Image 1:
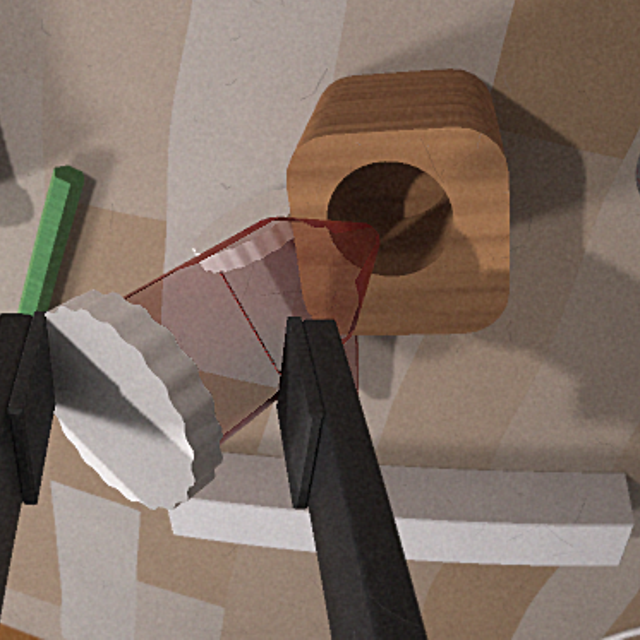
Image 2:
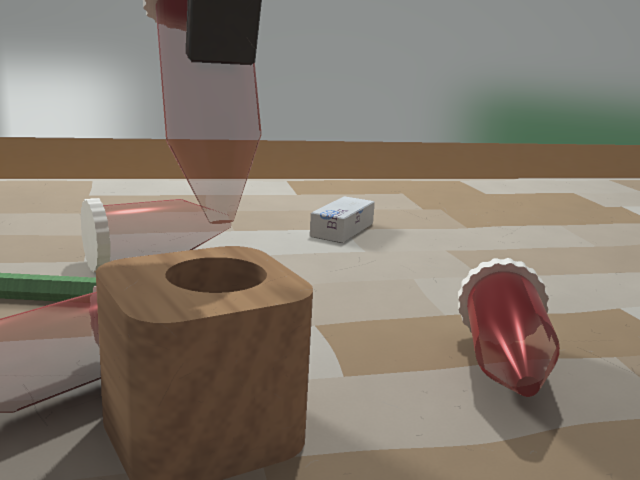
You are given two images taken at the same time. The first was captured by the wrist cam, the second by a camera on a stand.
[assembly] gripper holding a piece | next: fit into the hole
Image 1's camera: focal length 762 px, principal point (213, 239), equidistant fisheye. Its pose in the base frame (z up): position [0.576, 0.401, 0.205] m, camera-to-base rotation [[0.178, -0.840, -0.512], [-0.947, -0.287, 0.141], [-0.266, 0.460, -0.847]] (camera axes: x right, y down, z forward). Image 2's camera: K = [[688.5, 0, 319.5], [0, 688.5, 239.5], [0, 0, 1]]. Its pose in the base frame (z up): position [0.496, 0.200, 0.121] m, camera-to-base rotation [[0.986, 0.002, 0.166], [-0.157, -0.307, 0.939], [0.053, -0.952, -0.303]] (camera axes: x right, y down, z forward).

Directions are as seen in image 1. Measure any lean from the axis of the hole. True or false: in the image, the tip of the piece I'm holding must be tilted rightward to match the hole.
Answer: False
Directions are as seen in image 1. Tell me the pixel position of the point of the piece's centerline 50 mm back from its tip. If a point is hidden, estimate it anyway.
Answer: (205, 347)
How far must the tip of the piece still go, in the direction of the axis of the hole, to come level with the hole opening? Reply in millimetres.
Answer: 14.3 mm
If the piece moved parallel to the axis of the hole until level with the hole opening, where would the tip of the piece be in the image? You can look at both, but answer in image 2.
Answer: (221, 268)
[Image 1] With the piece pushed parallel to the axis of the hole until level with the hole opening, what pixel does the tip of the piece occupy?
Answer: (371, 209)
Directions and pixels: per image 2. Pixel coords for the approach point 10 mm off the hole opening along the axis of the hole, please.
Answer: (216, 241)
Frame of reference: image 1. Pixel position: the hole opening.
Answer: (389, 220)
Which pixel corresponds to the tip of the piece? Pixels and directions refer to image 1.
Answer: (365, 238)
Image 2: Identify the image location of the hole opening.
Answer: (216, 273)
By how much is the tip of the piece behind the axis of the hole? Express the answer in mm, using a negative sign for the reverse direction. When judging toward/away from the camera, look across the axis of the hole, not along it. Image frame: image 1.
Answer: -2.0
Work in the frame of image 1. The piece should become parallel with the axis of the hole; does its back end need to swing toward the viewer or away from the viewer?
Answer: toward
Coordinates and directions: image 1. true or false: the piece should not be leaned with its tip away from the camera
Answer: false
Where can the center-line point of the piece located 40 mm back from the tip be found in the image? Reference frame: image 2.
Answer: (210, 89)
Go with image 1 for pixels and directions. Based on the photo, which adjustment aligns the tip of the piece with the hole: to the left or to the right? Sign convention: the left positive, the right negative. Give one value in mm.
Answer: -4.6
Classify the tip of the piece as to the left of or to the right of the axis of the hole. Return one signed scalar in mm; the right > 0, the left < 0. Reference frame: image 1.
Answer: -4.6
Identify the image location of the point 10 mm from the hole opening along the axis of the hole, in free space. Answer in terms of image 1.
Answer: (387, 241)
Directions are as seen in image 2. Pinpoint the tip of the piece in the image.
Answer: (221, 221)
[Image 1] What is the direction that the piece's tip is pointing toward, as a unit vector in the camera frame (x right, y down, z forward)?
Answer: [0.66, -0.36, 0.66]
